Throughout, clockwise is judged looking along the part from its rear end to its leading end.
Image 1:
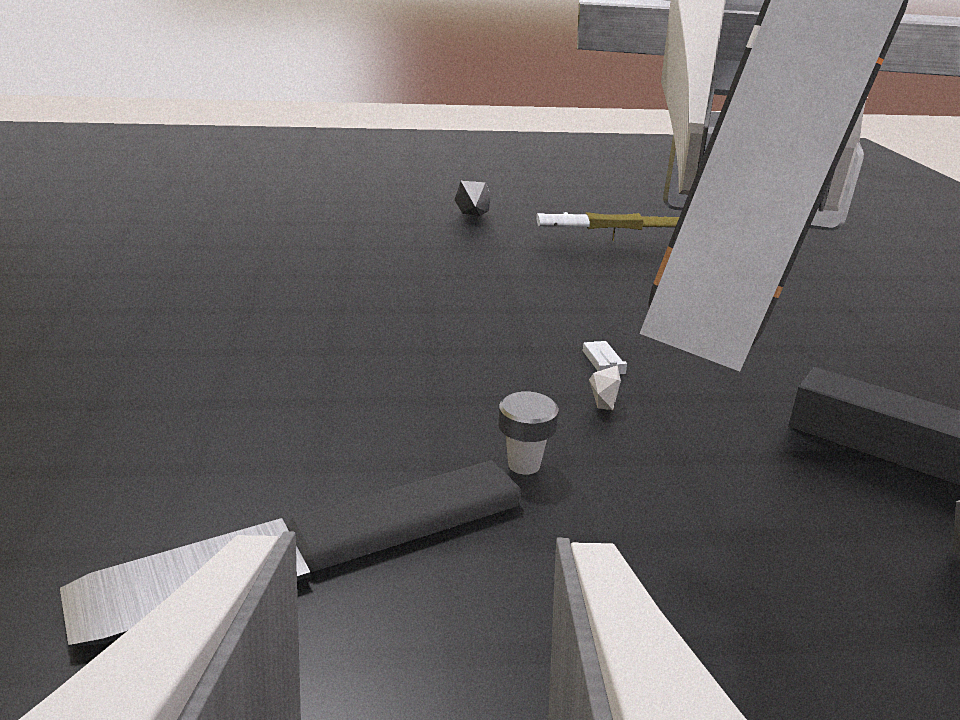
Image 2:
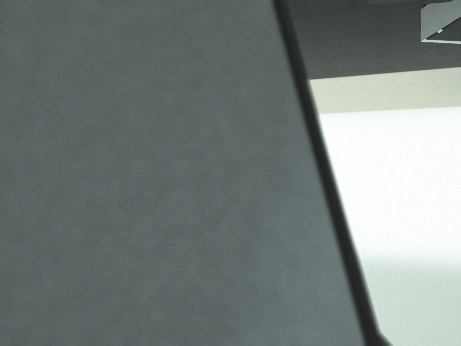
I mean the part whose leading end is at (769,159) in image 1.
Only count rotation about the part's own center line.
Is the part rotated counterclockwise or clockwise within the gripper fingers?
counterclockwise
